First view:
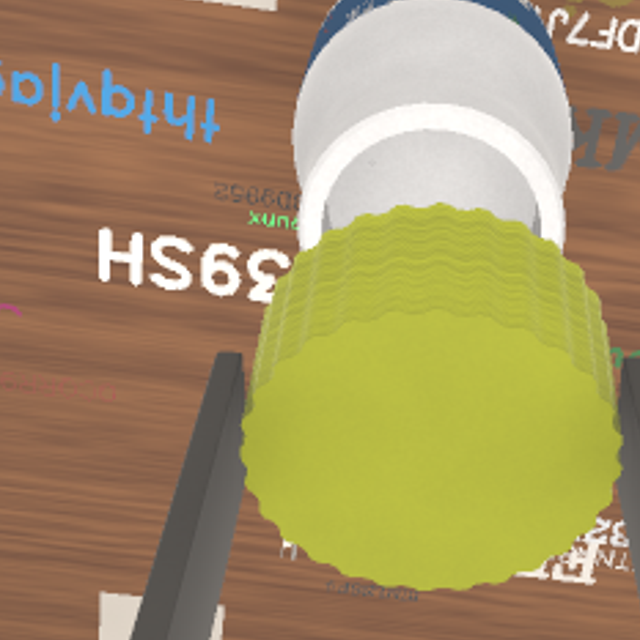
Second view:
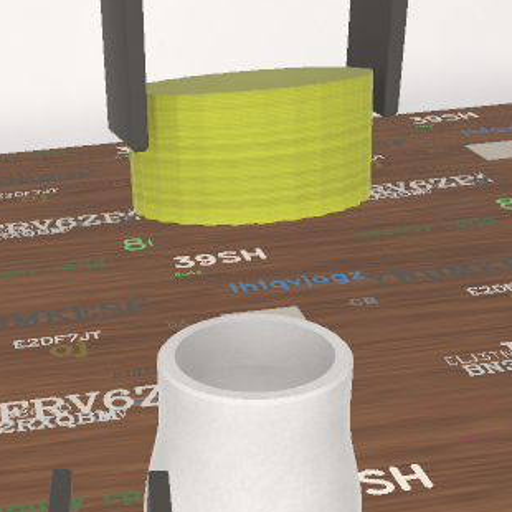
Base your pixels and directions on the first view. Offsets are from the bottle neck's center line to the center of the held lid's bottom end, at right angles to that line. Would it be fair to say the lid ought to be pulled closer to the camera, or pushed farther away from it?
pulled
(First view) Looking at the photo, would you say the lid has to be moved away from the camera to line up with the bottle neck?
No
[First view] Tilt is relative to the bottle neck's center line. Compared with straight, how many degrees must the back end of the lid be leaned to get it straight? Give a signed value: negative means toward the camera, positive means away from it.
-8°
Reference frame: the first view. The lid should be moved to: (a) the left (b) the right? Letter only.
a
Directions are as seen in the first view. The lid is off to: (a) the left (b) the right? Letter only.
b
